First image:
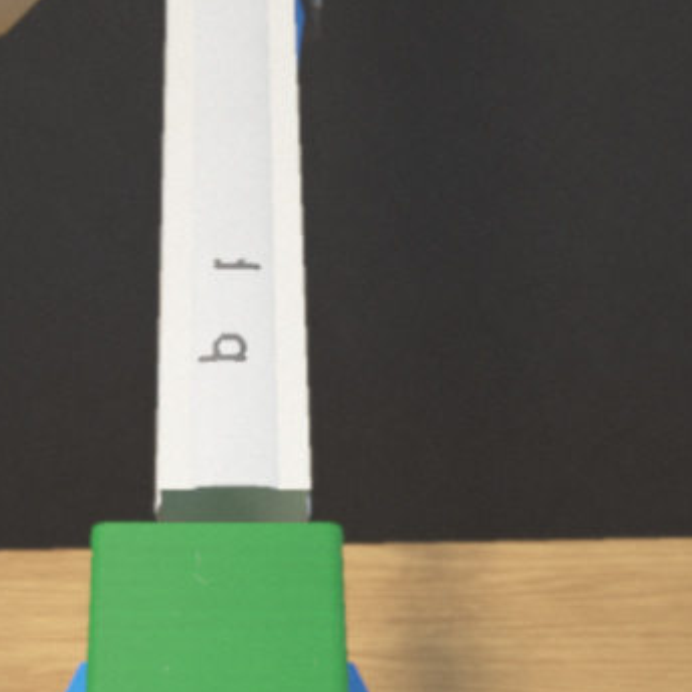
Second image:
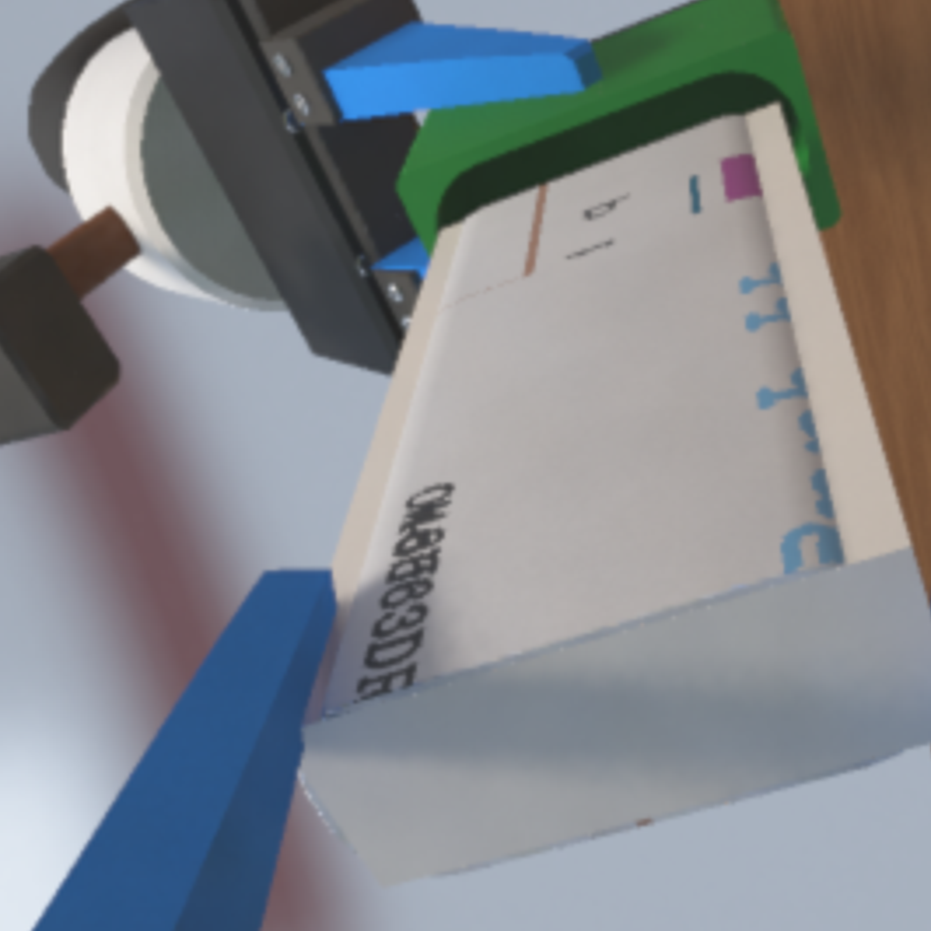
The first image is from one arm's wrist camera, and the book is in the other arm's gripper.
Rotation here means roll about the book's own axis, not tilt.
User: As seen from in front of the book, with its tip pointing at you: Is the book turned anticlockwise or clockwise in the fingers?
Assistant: Clockwise

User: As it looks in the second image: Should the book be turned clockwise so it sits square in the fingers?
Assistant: Yes

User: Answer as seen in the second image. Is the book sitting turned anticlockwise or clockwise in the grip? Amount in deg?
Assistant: 21 deg anticlockwise

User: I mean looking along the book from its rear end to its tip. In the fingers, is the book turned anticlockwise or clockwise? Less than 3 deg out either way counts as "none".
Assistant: Anticlockwise
